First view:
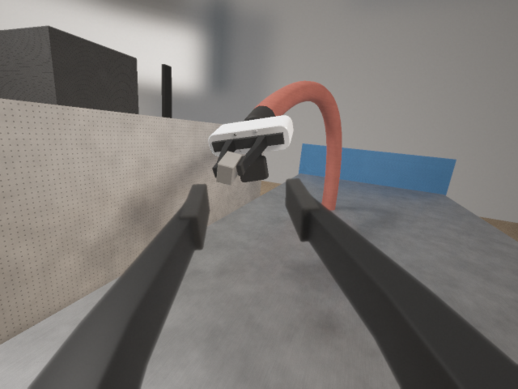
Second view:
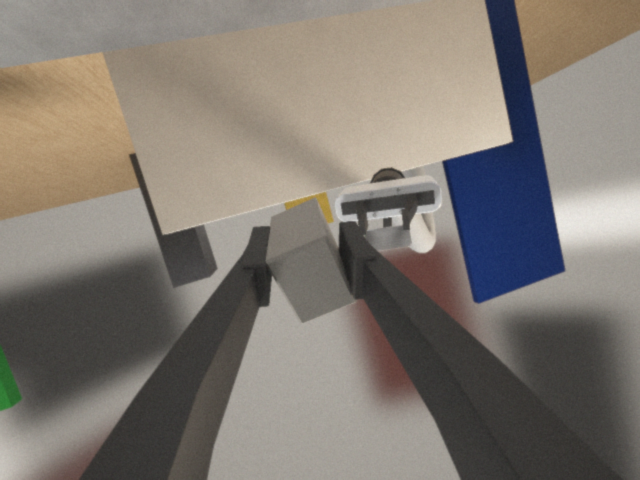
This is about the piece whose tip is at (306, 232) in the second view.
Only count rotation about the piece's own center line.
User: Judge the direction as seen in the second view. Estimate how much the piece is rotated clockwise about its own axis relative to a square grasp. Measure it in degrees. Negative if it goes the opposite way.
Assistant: -22
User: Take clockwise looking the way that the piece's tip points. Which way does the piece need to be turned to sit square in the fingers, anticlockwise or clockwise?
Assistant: clockwise
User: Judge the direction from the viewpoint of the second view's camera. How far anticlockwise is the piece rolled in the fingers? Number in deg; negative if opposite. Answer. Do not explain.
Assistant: 22
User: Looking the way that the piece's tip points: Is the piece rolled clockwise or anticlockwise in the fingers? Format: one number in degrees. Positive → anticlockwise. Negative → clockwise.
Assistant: 22
